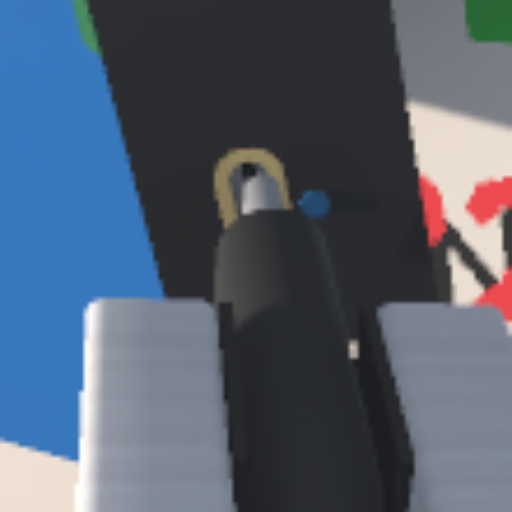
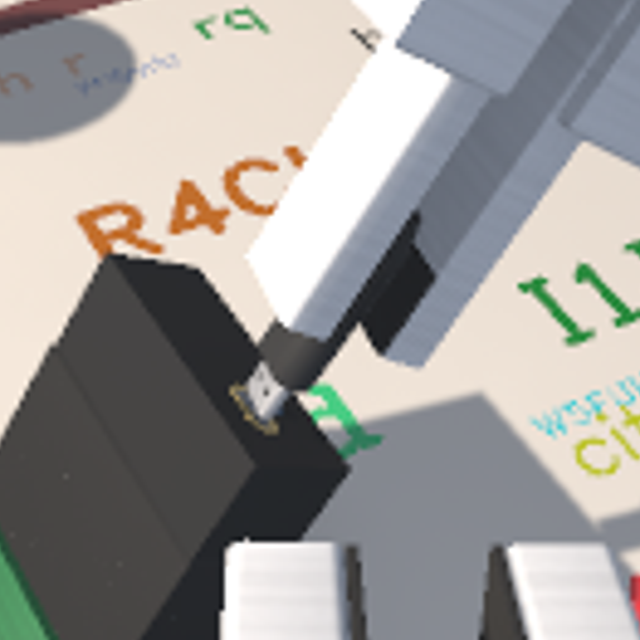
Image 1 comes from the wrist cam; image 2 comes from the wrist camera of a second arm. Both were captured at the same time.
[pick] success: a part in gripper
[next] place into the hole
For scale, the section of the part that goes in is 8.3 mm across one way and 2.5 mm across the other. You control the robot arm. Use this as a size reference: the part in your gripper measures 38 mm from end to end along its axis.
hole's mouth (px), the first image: [256, 214]
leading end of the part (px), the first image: [259, 223]
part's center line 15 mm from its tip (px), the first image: [279, 351]
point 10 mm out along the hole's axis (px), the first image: [267, 288]
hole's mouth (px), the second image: [253, 408]
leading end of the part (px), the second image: [258, 402]
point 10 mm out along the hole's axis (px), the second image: [287, 357]
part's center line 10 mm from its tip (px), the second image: [294, 352]
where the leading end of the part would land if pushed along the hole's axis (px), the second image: [254, 409]
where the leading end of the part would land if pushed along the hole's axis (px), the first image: [257, 214]

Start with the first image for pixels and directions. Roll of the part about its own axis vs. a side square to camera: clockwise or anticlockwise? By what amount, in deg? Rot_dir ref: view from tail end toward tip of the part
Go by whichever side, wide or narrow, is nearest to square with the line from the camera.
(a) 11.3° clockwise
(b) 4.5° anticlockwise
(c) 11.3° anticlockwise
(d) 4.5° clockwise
a

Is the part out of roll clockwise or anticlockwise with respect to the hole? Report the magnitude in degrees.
14.2° clockwise

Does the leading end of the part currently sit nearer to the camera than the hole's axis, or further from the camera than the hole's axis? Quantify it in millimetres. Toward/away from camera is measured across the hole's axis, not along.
0.1 mm further
